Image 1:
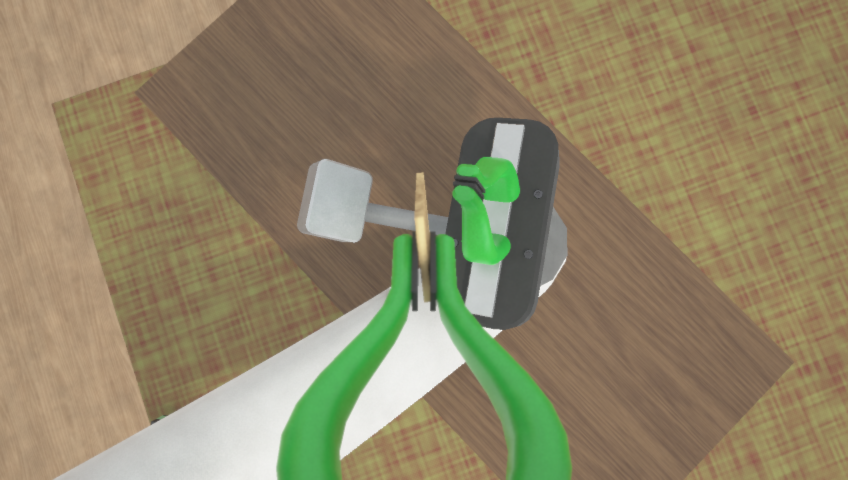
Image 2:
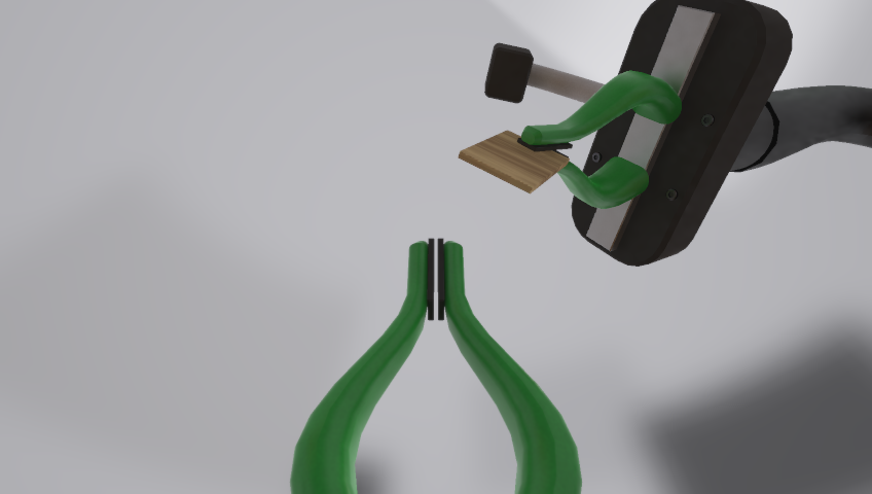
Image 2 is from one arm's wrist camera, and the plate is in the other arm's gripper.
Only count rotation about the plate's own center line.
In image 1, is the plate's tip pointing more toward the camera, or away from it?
away
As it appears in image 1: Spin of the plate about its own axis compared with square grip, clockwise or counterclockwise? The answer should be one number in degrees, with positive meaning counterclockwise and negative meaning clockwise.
5
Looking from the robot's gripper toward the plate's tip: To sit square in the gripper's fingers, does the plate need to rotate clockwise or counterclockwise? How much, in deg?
5° clockwise
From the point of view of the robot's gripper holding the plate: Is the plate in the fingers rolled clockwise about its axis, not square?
no
